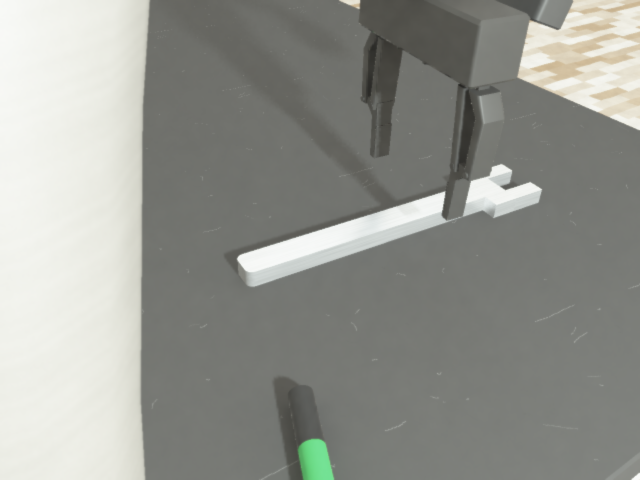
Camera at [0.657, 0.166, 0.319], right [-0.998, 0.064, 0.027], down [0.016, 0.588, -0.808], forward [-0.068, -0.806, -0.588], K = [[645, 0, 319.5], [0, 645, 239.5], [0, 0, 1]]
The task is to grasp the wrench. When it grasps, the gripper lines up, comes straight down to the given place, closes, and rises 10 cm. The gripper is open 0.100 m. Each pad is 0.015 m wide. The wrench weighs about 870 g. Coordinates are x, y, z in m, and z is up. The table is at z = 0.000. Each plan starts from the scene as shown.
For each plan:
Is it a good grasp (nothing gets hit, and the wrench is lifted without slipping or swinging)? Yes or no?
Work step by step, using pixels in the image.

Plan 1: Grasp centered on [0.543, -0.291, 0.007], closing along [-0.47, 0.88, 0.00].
Open fingertips: [373, 192] and [445, 249]
Their height above the table: 0.007 m
Way in: clear.
The fingers overlap it by 0.007 m from their tips.
Width at the pads: 0.024 m
Once gripped, the pads press on it head-on.
Weight: about 870 g
Center of mass: [408, 218], 0.001 m horizontally from the middle of where it's gripped
The pads can hold that.
Answer: Yes

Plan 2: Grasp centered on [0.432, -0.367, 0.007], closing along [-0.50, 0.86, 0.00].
Open fingertips: [470, 152] and [547, 196]
Their height above the table: 0.007 m
Way in: clear.
The fingers overlap it by 0.007 m from their tips.
Width at the pads: 0.052 m
Once gripped, the pads press on it head-on.
Weight: about 870 g
Center of mass: [408, 218], 0.130 m horizontally from the middle of where it's gripped
That's more twist than the pads can resist.
Answer: No

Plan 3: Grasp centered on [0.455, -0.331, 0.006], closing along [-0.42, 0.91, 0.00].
Open fingertips: [460, 169] and [532, 221]
Their height above the table: 0.006 m
Way in: clear.
The fingers overlap it by 0.008 m from their tips.
Width at the pads: 0.052 m
Once gripped, the pads press on it head-on.
Weight: about 870 g
Center of mass: [408, 218], 0.098 m horizontally from the middle of where it's gripped
That's more twist than the pads can resist.
Answer: No

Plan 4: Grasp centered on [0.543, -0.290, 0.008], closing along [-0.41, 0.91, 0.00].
Open fingertips: [377, 191] and [442, 250]
Their height above the table: 0.008 m
Way in: clear.
The fingers overlap it by 0.006 m from their tips.
Width at the pads: 0.024 m
Once gripped, the pads press on it head-on.
Weight: about 870 g
Center of mass: [408, 218], 0.001 m horizontally from the middle of where it's gripped
The pads can hold that.
Answer: Yes

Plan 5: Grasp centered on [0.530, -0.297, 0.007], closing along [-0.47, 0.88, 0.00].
Open fingertips: [386, 188] and [459, 243]
Their height above the table: 0.007 m
Way in: clear.
The fingers overlap it by 0.007 m from their tips.
Width at the pads: 0.024 m
Once gripped, the pads press on it head-on.
Weight: about 870 g
Center of mass: [408, 218], 0.013 m horizontally from the middle of where it's gripped
The pads can hold that.
Answer: Yes

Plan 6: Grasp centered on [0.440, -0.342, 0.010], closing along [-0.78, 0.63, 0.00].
Open fingertips: [458, 168] and [559, 201]
Their height above the table: 0.010 m
Way in: clear.
The fingers overlap it by 0.004 m from their tips.
Width at the pads: 0.063 m
Once gripped, the pads press on it about 10° from head-on.
Weight: about 870 g
Center of mass: [408, 218], 0.113 m horizontally from the middle of where it's gripped
That's more twist than the pads can resist.
Answer: No
